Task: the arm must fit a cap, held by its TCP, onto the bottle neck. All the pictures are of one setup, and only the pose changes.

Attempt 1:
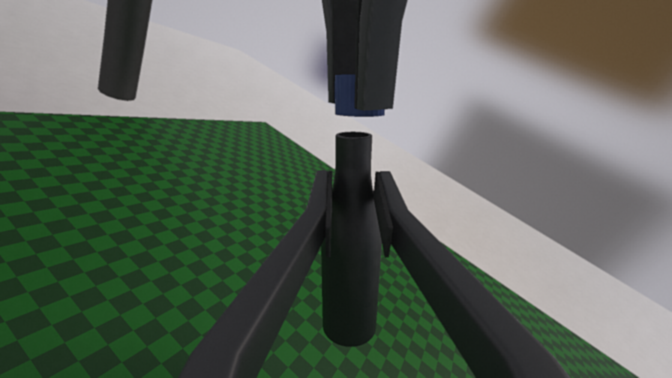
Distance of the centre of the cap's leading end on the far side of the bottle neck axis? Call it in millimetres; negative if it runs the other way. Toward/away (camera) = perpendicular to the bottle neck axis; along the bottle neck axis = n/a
+1.2

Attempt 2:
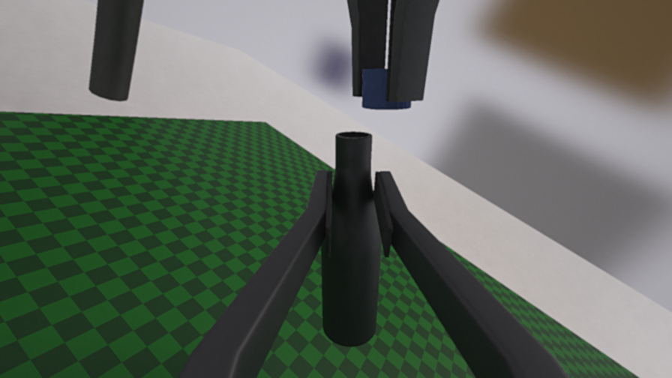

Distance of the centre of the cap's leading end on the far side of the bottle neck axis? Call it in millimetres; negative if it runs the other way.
+6.9

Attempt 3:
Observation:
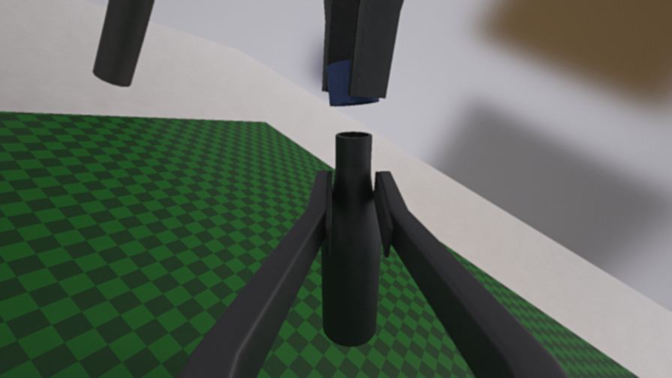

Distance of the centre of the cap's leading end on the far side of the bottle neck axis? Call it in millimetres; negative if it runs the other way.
+2.5

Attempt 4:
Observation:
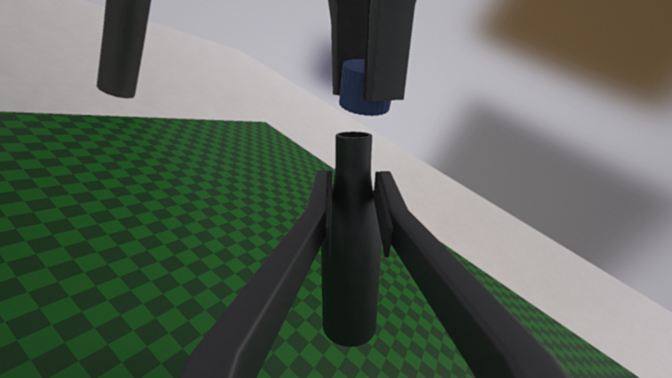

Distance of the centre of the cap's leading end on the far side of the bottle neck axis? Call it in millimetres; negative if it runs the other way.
-0.4

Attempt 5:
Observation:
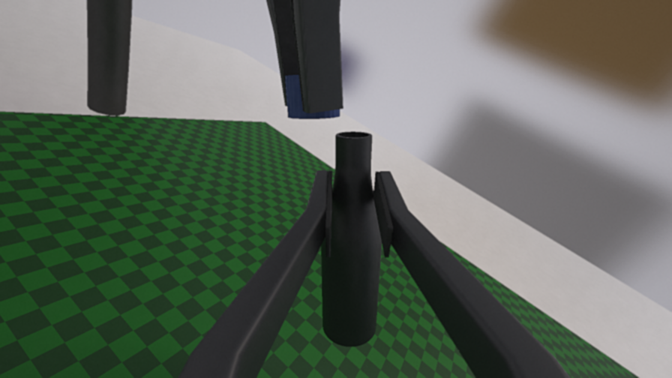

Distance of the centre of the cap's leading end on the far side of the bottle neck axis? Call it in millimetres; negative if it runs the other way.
-5.1

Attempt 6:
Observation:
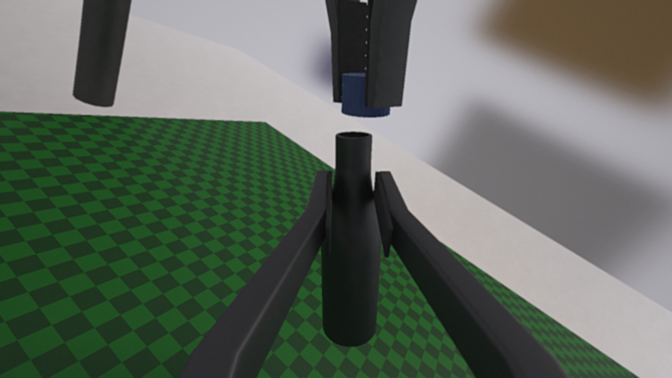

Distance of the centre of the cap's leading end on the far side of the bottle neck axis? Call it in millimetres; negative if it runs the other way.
+4.8

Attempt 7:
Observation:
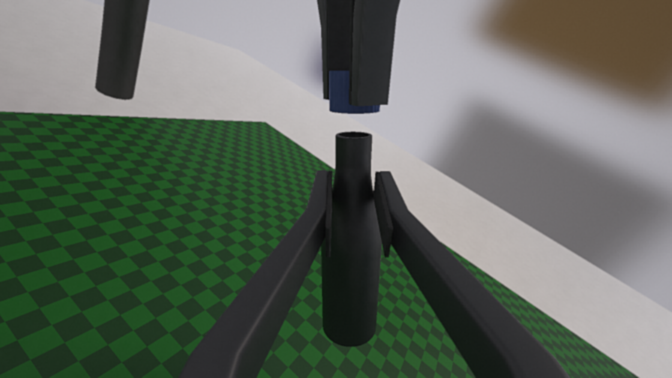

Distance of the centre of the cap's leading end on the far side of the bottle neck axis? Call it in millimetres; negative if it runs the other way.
0.0
